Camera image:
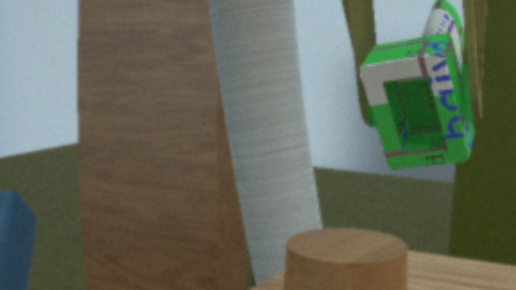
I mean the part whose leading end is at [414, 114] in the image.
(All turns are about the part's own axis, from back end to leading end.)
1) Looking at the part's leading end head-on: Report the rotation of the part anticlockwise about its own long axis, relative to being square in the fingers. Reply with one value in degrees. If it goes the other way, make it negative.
7

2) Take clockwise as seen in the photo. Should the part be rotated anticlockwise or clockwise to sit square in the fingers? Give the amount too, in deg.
clockwise, 7°
